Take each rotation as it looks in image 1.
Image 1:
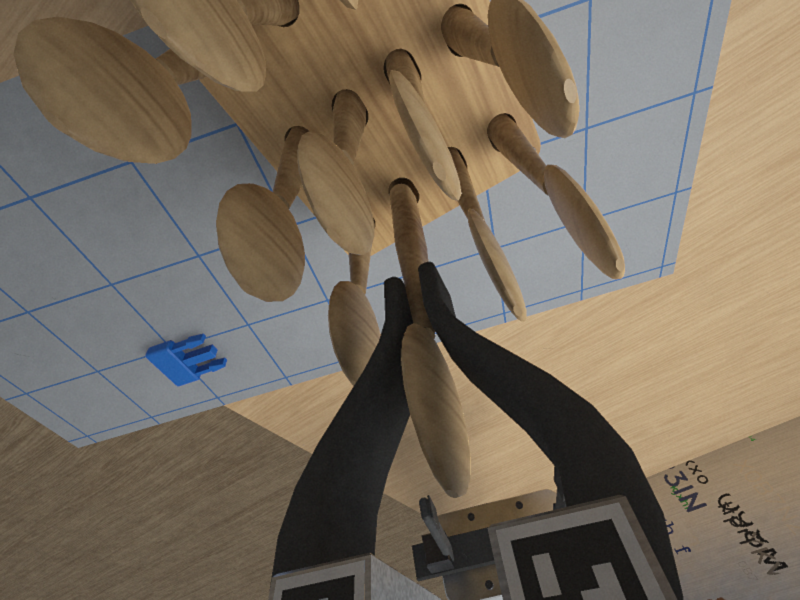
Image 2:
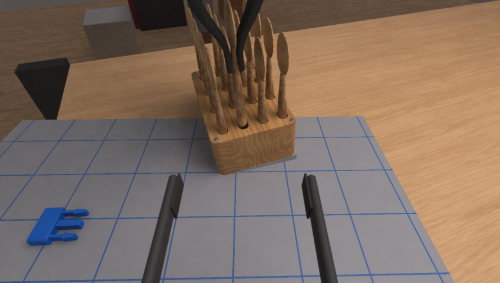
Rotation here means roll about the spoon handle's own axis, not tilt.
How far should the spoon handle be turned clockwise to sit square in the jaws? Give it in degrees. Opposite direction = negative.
6
